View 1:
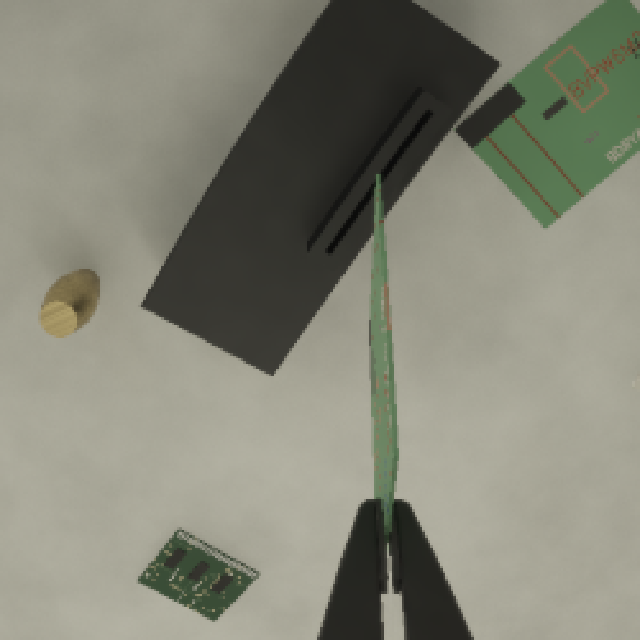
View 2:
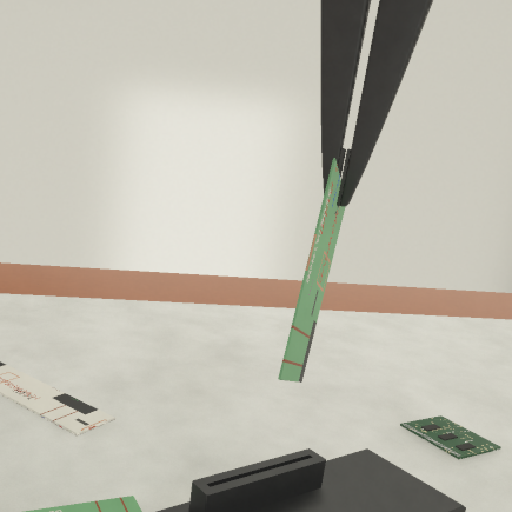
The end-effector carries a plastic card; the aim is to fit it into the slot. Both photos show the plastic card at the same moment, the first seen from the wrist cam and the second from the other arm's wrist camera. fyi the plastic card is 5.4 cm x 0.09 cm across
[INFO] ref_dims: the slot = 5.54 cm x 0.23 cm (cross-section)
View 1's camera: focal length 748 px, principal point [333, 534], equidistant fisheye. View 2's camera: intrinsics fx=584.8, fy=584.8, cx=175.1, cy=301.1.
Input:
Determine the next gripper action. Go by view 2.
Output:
Tilt the plastic card's back end 5.3° to the left and 19.7° toward the viewer, pivoting on its tip. Turn it 33.4° clockwise, as seen from its back end. Shift the plastic card 6 mm to the left and 12 mm toward the viewer. Then push it straight in.
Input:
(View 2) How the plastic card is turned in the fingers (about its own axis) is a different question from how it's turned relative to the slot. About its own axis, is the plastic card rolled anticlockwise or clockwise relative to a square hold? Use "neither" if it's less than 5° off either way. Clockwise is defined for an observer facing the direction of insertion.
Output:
neither
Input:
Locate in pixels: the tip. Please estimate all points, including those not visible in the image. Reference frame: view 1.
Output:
[373, 258]
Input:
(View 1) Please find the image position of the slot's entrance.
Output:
[377, 183]
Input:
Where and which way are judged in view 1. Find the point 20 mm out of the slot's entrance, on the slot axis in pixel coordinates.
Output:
[383, 197]
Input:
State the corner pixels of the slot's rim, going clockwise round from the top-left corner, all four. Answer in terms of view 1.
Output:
[427, 109], [433, 113], [330, 255], [324, 251]
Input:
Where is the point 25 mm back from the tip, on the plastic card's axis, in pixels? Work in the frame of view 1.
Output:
[377, 322]
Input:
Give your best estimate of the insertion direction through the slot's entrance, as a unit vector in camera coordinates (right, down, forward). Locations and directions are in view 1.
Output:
[-0.02, -0.63, 0.77]
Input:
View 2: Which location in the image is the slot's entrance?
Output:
[262, 469]
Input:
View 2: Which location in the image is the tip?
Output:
[291, 381]
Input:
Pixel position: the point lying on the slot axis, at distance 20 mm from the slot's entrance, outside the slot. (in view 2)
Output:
[269, 425]
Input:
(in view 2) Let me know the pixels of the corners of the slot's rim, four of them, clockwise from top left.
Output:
[206, 483], [309, 454], [313, 457], [209, 487]
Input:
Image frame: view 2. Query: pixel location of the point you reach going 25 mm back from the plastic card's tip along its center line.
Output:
[305, 322]
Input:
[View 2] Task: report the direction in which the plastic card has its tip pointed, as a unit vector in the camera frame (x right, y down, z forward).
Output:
[-0.25, 0.97, -0.06]
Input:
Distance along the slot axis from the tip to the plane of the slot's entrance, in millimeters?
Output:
36 mm
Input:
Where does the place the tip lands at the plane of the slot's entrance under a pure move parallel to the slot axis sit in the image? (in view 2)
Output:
[279, 458]
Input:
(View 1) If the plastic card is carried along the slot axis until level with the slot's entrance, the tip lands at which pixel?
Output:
[365, 223]
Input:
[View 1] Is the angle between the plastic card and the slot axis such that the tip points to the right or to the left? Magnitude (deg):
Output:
1.5° right
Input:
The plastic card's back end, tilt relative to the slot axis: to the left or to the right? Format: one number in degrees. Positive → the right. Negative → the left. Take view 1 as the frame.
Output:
-1.5
